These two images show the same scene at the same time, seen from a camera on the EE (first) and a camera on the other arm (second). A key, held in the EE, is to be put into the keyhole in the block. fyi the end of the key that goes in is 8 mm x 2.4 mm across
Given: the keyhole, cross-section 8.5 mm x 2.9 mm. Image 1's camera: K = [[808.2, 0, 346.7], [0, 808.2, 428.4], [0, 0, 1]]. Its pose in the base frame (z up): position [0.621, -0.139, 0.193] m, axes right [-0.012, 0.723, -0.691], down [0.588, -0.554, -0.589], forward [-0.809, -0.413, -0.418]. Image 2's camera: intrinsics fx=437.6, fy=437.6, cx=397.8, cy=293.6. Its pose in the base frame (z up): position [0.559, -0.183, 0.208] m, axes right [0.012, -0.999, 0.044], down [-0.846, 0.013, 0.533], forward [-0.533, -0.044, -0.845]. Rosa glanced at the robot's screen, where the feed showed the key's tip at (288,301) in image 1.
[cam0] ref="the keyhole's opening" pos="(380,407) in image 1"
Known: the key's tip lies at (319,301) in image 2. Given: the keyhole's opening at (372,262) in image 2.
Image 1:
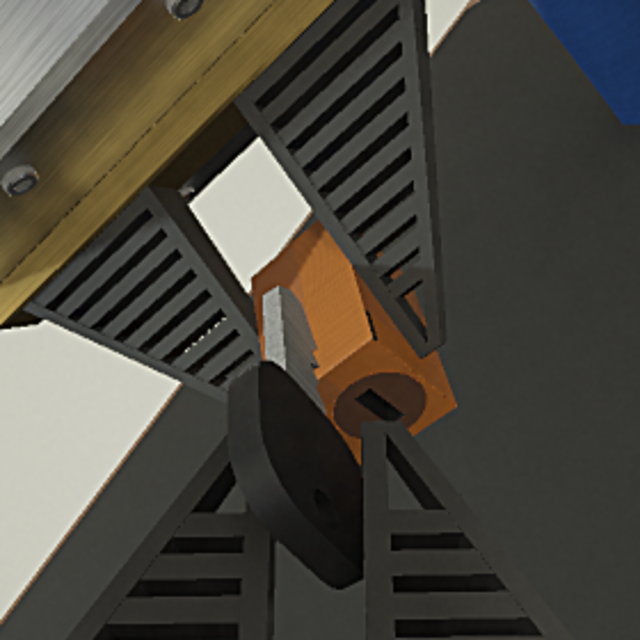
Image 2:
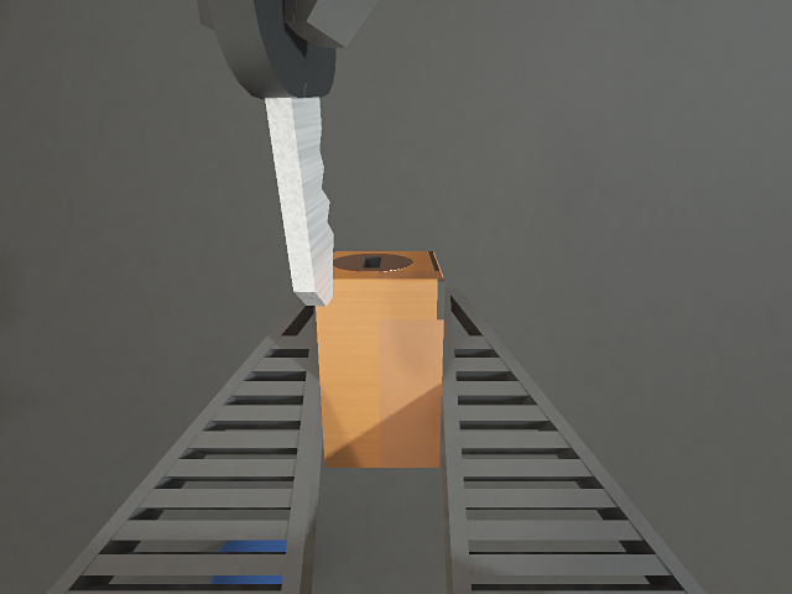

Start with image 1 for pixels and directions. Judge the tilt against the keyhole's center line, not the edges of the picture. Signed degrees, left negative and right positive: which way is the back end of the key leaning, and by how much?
-2°
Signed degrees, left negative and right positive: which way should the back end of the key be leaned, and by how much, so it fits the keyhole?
+2°
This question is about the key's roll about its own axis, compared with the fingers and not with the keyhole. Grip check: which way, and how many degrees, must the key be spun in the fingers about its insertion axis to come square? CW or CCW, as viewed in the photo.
CW 31°
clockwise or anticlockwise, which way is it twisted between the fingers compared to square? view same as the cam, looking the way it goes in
anticlockwise
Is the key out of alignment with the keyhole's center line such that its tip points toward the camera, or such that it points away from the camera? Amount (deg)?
away, 8°
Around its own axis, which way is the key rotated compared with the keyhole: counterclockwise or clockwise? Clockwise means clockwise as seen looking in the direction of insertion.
clockwise
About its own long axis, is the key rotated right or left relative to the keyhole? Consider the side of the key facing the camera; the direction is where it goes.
right
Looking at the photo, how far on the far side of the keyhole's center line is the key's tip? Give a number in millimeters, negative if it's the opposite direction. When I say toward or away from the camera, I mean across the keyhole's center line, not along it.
-24
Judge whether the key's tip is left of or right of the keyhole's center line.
left
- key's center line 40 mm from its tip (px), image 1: (313,541)
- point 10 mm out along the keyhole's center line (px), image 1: (394,458)
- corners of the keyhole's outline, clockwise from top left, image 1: (354,399), (369,387), (405,414), (389,425)
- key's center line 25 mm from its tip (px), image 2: (289,54)
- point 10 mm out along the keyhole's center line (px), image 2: (371,202)
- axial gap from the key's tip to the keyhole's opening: 1 mm
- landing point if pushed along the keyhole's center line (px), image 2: (320,309)
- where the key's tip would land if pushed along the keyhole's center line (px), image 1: (287,296)
